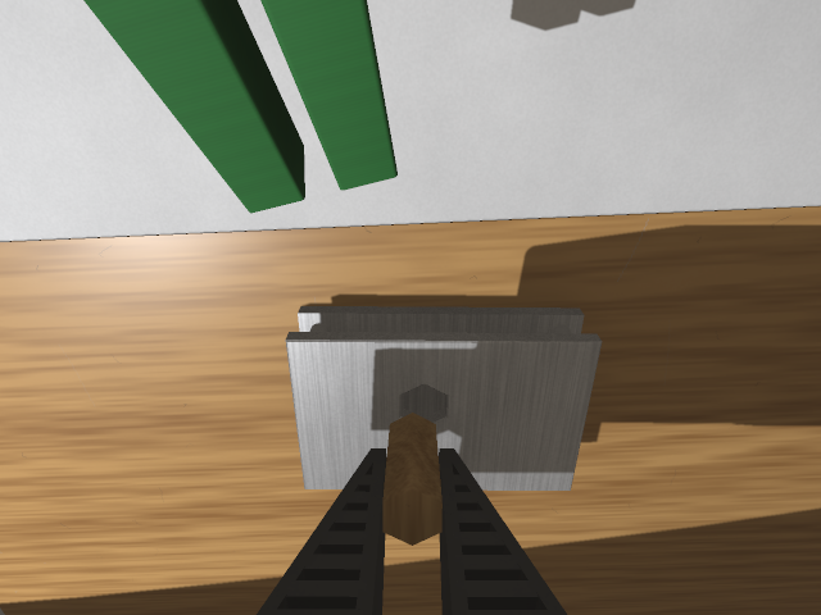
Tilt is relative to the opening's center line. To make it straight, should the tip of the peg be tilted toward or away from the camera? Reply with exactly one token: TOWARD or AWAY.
TOWARD

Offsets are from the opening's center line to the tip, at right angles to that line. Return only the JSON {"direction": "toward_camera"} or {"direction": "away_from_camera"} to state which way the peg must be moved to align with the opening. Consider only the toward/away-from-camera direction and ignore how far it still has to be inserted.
{"direction": "toward_camera"}

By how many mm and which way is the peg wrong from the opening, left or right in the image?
3.0 mm left

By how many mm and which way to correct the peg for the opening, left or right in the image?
3.0 mm right

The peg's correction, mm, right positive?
3.0 mm
